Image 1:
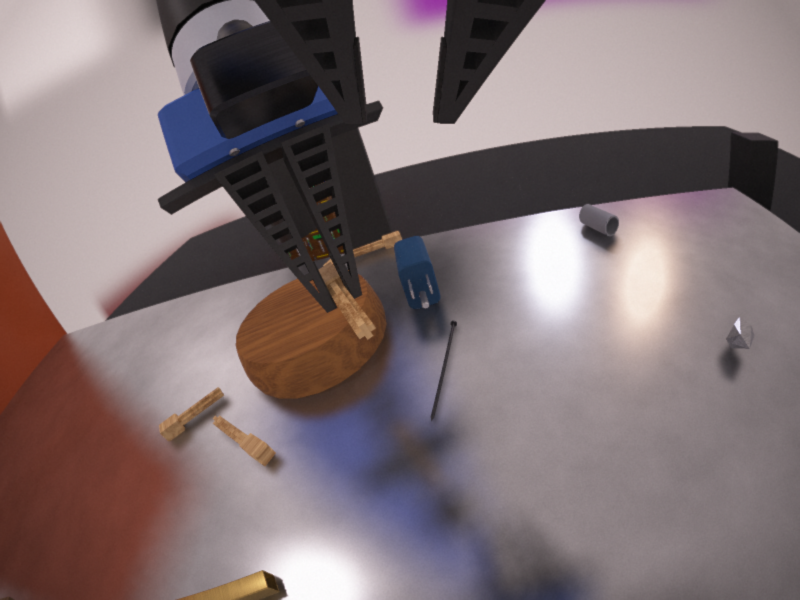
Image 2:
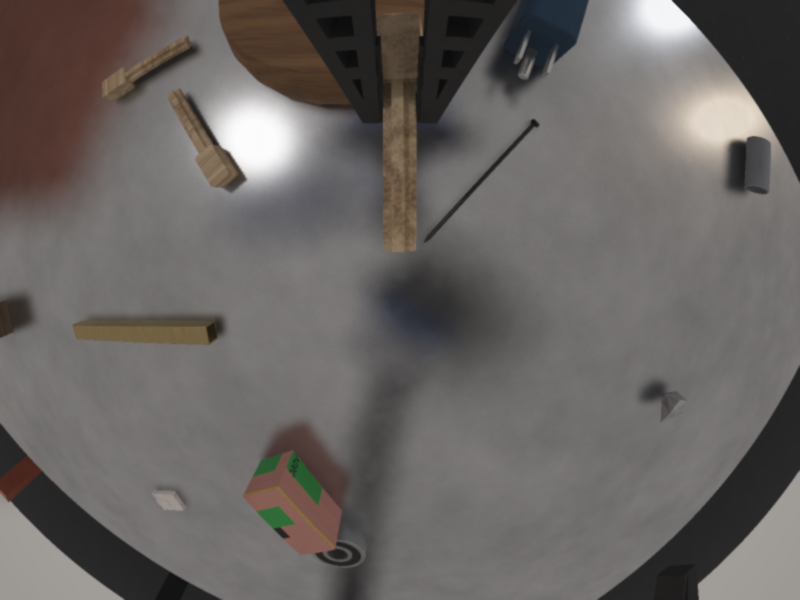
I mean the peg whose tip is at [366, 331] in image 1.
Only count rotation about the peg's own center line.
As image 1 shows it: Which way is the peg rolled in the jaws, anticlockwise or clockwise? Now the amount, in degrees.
7.7° anticlockwise
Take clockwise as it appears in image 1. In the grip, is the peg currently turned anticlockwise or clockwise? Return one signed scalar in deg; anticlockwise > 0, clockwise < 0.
7.7
